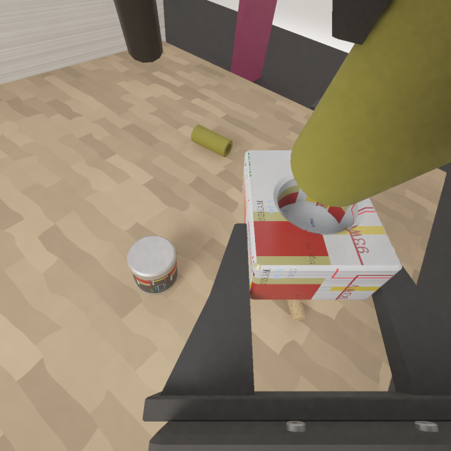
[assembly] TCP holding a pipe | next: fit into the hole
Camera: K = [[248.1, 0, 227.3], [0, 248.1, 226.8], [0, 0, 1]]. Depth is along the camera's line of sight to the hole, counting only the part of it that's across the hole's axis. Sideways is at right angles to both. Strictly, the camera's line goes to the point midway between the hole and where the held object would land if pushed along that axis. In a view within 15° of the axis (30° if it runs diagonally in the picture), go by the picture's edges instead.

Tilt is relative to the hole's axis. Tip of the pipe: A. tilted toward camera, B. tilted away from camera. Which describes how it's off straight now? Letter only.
B

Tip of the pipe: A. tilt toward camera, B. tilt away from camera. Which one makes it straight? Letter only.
A

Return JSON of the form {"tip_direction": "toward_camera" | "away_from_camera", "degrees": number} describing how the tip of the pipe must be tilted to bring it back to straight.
{"tip_direction": "toward_camera", "degrees": 26}

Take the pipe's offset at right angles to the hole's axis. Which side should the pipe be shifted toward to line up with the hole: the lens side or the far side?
the lens side

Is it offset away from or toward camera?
Away

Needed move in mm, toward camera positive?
2 mm

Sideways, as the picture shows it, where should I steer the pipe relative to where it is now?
Further left

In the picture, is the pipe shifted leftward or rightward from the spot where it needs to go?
It's shifted rightward.

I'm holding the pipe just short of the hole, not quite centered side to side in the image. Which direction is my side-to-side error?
Rightward.

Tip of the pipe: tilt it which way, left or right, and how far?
15° to the right

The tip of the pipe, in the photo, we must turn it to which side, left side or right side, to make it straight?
right
